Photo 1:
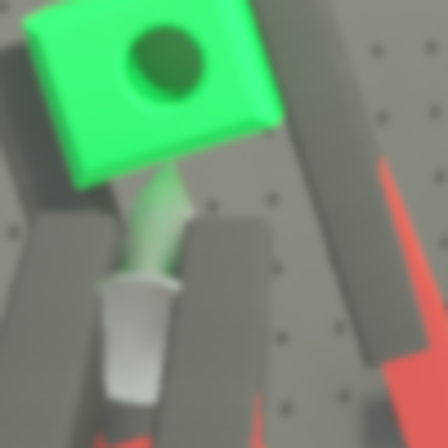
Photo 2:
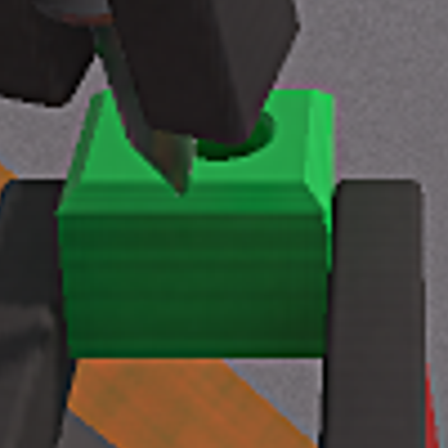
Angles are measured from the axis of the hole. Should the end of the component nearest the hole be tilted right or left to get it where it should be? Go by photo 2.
left
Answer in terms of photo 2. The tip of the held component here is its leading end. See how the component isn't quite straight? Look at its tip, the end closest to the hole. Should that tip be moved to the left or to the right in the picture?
Left
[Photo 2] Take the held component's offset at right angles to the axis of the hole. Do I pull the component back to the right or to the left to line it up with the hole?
right
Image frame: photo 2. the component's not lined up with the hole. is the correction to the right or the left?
to the right
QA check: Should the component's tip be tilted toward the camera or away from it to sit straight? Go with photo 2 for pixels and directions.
The tip should be tilted 19° toward the camera.
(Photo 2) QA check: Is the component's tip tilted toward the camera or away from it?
The tip is tilted 19° away from the camera.
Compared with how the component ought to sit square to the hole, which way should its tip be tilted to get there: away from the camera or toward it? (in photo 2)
Toward it
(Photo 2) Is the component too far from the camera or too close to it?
Too close to the camera, by 8.9 mm.
